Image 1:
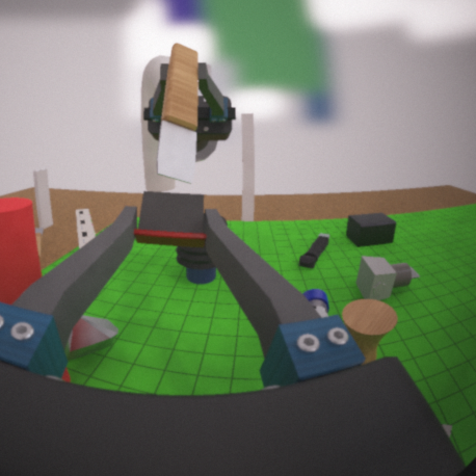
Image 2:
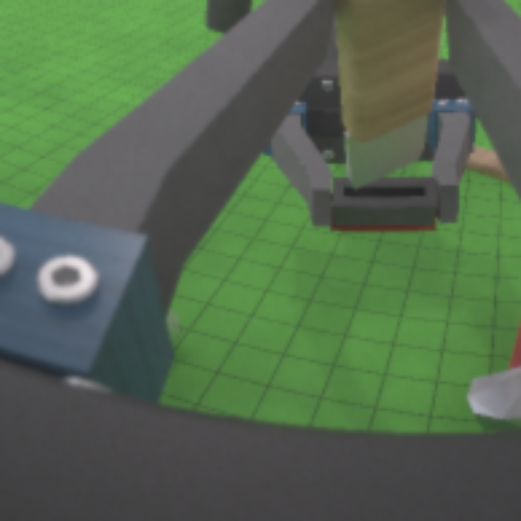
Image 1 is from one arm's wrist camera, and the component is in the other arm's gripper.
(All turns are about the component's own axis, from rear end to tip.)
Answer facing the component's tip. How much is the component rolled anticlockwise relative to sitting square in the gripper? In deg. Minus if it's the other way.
-31

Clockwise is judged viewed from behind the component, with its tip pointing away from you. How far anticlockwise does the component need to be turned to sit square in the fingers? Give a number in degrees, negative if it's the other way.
-31

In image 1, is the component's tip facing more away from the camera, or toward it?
Toward

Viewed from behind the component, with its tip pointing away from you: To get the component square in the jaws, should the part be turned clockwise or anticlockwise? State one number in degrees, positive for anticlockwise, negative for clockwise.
-31

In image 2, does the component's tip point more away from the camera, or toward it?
Away
